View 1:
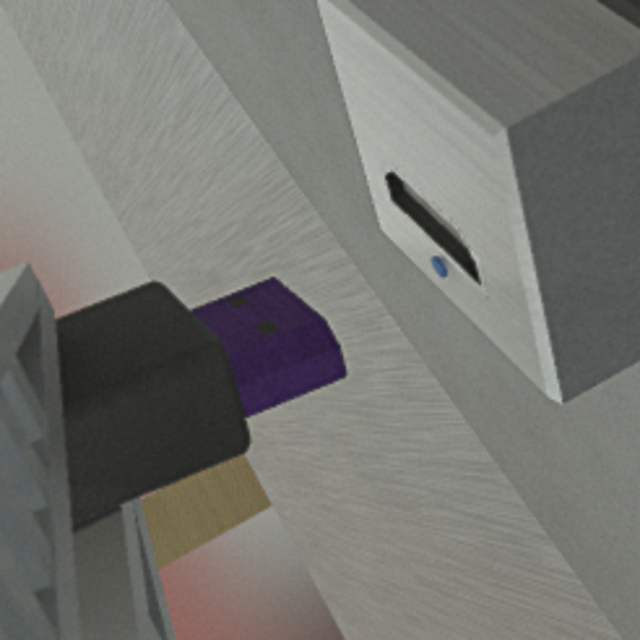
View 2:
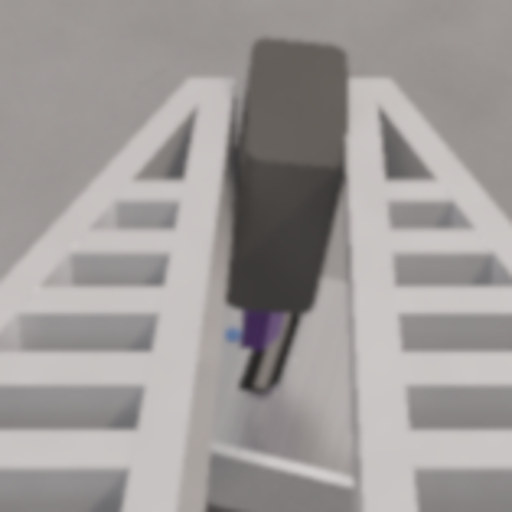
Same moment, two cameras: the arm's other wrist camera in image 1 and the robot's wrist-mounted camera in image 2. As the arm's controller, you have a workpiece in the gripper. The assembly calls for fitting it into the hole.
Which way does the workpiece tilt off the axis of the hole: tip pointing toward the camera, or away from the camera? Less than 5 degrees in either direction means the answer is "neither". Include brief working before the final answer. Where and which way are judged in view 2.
If it were straight, the workpiece would be seen about 36° from end-on
It's seen about 35° from end-on
Its rear end leans 36 - 35 = 1° toward the camera, so its tip points away from the camera
=> neither
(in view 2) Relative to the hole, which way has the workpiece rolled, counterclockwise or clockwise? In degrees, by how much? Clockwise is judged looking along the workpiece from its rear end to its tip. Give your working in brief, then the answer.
Across its tip, its midline runs from [242, 297] to [280, 300]
Matched to the hole, that would run from [243, 293] to [280, 304]
So it's rolled about 15° counterclockwise
=> Counterclockwise, 15 degrees
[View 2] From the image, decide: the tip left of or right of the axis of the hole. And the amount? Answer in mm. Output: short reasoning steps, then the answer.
Tip at [261, 298], hole at [272, 345]
Gap along the axis ≈ 13.5 mm
Pushed straight in, it lands at [264, 365]
Its miss has a component of 8.9 px left
Scale that way ≈ 8.1 px/mm
Offset = 8.9 / 8.1 = 1.1 mm
=> Left, 1.1 mm
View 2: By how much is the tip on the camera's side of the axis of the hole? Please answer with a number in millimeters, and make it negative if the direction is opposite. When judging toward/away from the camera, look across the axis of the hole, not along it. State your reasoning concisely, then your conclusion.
View 2: tip at [261, 298], hole at [272, 345]
View 1: tip at [306, 319], hole at [429, 220]
Let g be the gap along the axis, d the offset away from view 2's camera, and s the offset to the right in view 2
s ≈ -1.1 mm
In view 2 it looks 5.2 mm out along the axis: 0.56 g + 0.83 d = 5.2
In view 1 it looks 12.4 mm out along the axis: 0.96 g + 0.26 d - 0.12 s = 12.4
Solving: g = 13.6 mm, d = -2.9 mm
=> 2.9
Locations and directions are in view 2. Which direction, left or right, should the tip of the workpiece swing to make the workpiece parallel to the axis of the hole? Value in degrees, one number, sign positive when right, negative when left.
8
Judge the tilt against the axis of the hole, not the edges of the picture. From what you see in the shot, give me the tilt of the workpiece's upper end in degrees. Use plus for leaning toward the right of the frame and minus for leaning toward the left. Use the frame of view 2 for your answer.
8°
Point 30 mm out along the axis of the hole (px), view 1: [112, 394]
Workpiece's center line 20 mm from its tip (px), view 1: [77, 411]
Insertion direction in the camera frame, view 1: [0.88, -0.47, 0.09]
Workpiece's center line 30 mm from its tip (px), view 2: [294, 123]
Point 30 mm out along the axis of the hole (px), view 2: [266, 185]
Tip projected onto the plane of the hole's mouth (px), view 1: [449, 240]
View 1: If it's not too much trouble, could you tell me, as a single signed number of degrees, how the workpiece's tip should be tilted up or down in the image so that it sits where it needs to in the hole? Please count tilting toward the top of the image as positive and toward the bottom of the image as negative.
+7°
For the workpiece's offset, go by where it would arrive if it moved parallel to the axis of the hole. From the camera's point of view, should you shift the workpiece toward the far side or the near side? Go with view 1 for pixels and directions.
The far side
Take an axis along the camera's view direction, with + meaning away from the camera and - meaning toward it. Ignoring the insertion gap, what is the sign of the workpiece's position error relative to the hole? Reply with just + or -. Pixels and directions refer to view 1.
-
